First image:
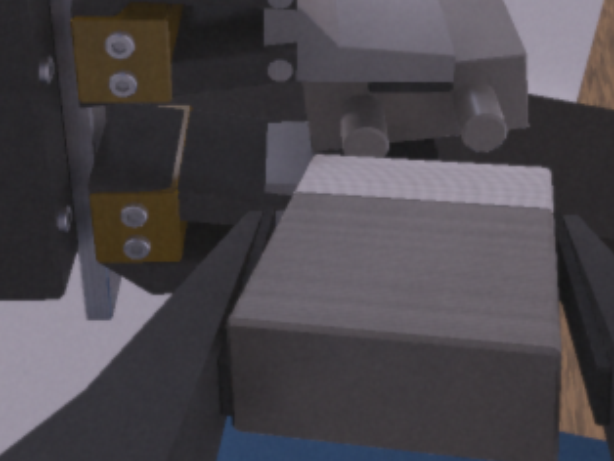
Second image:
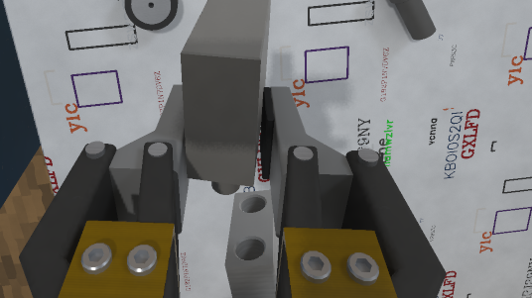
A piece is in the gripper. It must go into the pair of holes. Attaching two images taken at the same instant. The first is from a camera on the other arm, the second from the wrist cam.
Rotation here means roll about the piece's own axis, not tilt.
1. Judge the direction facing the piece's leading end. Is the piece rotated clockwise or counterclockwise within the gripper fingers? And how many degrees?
Counterclockwise, 7 deg
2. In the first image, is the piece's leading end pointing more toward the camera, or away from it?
Toward
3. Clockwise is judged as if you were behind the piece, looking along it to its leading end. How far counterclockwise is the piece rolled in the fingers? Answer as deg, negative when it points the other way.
-7
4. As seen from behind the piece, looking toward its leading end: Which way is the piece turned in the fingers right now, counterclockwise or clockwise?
Clockwise
